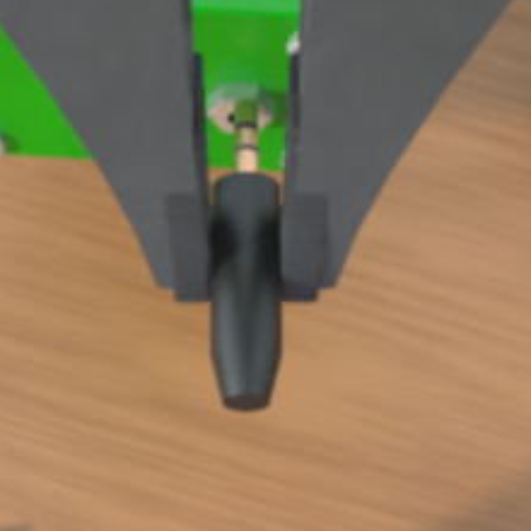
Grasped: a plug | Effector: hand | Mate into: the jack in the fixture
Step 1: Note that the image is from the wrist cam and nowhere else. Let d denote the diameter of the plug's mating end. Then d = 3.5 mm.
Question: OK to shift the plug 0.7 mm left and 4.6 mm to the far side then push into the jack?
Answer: Not yet. Tilt the plug's tail end 4° left and 2° to the far side, pivoting on its tip. Then make that move, and slide it straight in.

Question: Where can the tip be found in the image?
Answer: (246, 102)

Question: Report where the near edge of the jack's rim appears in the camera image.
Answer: (240, 111)

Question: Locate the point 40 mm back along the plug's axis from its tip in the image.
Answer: (246, 364)

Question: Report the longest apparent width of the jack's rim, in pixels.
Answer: 26 px

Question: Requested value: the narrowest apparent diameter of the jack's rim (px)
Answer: 15 px

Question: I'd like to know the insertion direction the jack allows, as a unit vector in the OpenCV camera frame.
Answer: [0.06, -0.97, 0.24]

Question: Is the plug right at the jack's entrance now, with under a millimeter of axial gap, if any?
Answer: yes

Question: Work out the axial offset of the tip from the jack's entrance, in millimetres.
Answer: 0.2 mm

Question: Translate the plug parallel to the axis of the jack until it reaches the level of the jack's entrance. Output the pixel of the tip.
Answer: (246, 101)
